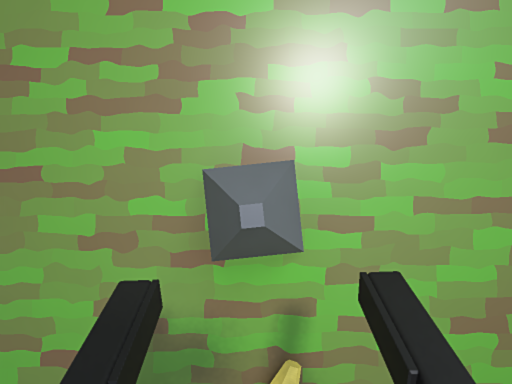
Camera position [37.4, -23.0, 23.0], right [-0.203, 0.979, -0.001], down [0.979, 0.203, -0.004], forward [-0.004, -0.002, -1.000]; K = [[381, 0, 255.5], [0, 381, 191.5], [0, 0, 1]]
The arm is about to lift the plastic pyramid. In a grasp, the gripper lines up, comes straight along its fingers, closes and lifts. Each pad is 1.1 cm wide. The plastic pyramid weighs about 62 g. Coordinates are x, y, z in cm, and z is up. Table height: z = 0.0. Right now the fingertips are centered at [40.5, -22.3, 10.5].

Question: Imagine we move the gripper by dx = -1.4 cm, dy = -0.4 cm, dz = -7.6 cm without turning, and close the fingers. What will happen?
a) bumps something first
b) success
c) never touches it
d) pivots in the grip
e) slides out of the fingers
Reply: b

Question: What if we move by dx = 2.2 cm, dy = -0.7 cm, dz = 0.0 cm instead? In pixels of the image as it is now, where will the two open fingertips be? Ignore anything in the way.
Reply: [127, 353] and [324, 347]

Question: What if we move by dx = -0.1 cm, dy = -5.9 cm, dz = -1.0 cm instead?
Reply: [7, 248] and [189, 242]

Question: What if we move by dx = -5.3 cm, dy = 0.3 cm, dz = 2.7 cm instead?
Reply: [187, 122] and [438, 114]

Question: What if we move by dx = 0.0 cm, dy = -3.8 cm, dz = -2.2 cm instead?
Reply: [80, 257] and [247, 252]

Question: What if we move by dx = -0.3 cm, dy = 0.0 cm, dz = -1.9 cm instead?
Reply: [176, 272] and [346, 266]

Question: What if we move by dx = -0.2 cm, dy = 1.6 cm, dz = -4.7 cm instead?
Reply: [222, 267] and [365, 262]

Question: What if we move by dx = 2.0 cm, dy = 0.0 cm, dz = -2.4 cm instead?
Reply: [166, 325] and [331, 319]
